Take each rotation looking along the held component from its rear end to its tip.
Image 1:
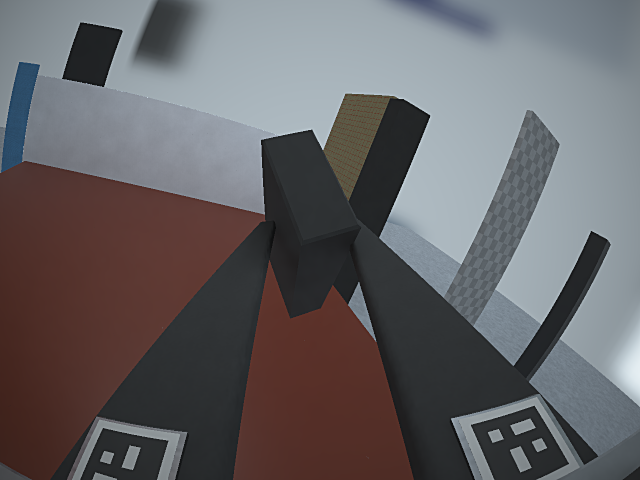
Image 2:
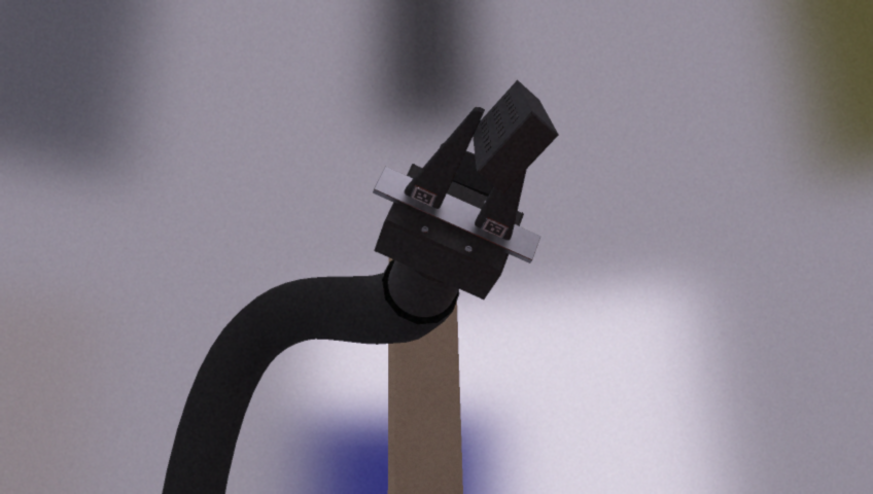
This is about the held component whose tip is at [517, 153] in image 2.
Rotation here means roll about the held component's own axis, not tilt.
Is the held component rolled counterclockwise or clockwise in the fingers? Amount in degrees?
Counterclockwise, 18 degrees

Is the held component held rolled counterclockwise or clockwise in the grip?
Counterclockwise
